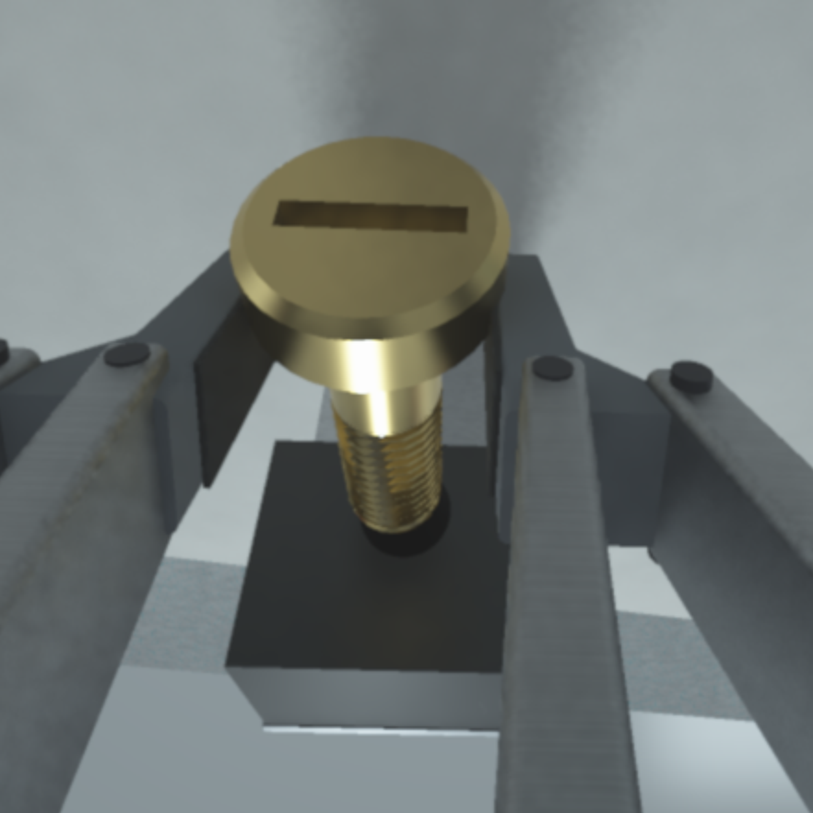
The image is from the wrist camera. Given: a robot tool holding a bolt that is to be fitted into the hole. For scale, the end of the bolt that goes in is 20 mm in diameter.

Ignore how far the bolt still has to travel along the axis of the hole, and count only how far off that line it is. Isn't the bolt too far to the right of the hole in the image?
No
